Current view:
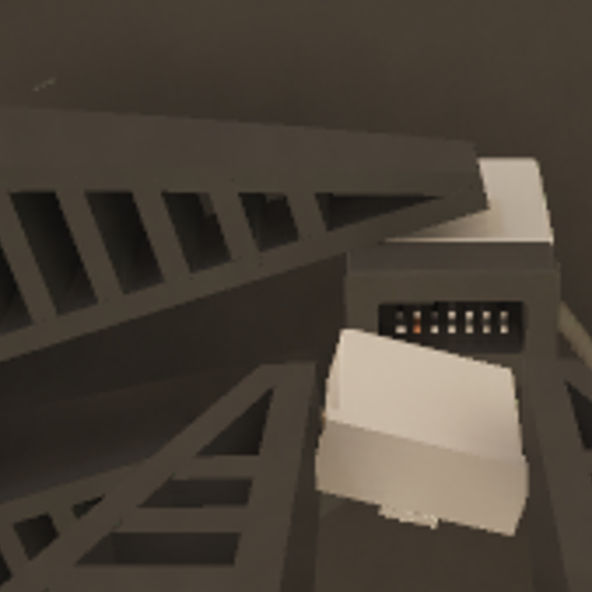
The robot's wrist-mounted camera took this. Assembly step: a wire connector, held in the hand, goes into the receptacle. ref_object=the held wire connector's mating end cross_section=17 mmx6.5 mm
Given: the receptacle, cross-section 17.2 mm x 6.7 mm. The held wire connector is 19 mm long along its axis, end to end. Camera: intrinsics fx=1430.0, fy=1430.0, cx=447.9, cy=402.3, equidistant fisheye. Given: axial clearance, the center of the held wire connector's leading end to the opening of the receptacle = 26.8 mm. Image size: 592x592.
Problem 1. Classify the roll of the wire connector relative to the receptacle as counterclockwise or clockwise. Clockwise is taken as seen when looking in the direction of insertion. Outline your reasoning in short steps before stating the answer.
Across its leading end, its midline runs from (335, 355) to (503, 397)
Matched to the receptacle, that would run from (332, 377) to (507, 374)
So it's rolled about 17° clockwise
Final answer: Clockwise

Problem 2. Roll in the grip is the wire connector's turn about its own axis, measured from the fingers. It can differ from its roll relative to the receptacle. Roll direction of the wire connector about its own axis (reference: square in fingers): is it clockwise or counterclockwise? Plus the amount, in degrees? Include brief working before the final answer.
Across its leading end, its midline runs from (335, 355) to (503, 397)
Square in the fingers, that would run from (332, 377) to (507, 374)
So it's rolled about 17° clockwise
Final answer: Clockwise, 17°

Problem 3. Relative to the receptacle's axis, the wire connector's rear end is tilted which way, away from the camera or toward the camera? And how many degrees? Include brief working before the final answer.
If it were straight, the wire connector would be seen about 29° from end-on
It's seen about 28° from end-on
Its rear end leans 29 - 28 = 1° toward the camera, so its leading end points away from the camera
Final answer: Toward, 1°

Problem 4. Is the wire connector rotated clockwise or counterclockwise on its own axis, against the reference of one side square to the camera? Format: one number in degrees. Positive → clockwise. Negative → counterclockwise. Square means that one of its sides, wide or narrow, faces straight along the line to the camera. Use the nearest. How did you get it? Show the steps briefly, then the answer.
Across its leading end, its midline runs from (335, 355) to (503, 397)
Square to the camera, that would run from (332, 377) to (507, 374)
So it's rolled about 17° clockwise
Final answer: 17

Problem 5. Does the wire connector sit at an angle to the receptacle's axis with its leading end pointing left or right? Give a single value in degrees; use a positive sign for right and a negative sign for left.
-1

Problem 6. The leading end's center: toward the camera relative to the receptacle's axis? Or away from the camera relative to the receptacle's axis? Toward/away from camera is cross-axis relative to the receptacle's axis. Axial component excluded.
Toward

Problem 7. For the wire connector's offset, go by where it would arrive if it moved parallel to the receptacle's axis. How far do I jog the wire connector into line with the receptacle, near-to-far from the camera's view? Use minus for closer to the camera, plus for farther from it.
+8.4 mm
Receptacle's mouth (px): (452, 328)
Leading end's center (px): (420, 376)
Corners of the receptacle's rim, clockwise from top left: (377, 302), (526, 301), (525, 352), (378, 354)
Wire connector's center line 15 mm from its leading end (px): (421, 455)
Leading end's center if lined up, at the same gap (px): (456, 449)
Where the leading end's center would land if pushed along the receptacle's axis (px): (421, 262)
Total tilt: 1°
